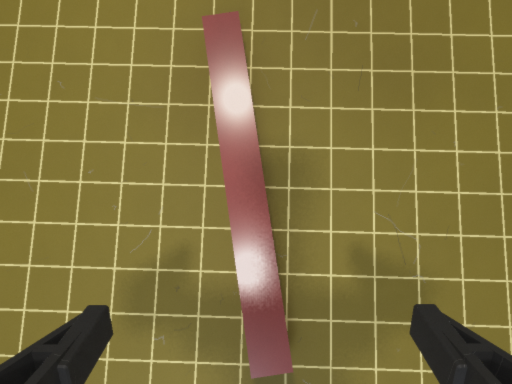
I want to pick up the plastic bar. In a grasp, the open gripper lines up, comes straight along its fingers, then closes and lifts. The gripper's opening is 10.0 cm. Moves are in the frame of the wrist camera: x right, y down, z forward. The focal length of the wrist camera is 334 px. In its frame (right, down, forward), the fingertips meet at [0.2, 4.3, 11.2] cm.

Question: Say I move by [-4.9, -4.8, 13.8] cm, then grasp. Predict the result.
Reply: A finger hits the plastic bar on the way in.

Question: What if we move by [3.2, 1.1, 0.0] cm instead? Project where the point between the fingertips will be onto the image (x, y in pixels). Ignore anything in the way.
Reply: [357, 352]

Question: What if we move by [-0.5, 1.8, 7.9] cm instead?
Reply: [249, 297]

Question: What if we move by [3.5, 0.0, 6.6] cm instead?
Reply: [324, 272]

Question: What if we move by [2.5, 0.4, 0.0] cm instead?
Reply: [335, 332]

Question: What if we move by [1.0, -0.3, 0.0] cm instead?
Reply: [290, 311]

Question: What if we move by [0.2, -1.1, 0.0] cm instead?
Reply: [265, 287]
